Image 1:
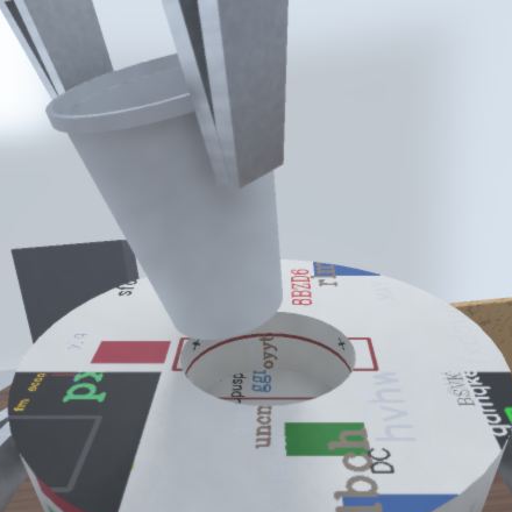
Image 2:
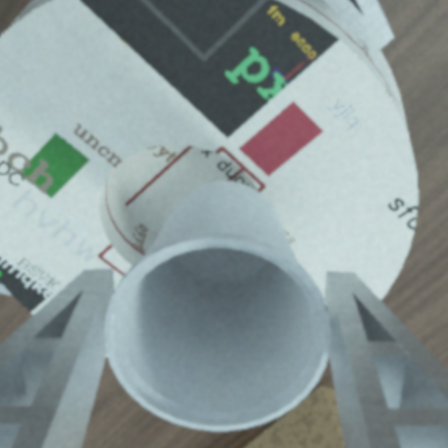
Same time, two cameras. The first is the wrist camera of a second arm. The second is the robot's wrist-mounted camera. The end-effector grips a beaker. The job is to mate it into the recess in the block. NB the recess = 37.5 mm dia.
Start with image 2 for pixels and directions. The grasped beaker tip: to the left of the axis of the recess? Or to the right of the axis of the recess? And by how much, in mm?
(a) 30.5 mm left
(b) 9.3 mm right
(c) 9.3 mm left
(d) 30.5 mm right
b
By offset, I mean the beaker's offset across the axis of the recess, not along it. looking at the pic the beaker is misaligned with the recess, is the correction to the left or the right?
to the left
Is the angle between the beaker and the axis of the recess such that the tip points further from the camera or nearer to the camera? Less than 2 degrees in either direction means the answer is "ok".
Further
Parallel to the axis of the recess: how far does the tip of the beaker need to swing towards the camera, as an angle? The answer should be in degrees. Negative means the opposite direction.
11.8
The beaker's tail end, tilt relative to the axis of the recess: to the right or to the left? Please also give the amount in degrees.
Right, 1.7 degrees
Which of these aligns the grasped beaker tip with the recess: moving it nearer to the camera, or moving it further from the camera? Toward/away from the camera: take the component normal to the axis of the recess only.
Further
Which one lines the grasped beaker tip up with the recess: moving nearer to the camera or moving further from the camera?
Further
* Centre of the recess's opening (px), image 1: [268, 352]
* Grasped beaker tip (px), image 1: [227, 305]
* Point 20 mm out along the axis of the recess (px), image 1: [266, 262]
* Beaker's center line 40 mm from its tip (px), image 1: [163, 92]
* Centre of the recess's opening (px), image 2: [183, 220]
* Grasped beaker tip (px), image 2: [224, 234]
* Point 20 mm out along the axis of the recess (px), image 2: [170, 275]
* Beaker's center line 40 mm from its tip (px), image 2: [218, 334]
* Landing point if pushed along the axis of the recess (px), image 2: [227, 213]
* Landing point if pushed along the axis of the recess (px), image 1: [229, 339]
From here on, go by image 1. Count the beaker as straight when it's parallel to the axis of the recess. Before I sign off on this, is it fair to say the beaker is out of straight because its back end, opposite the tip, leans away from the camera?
No
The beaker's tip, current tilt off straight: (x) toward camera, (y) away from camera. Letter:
y
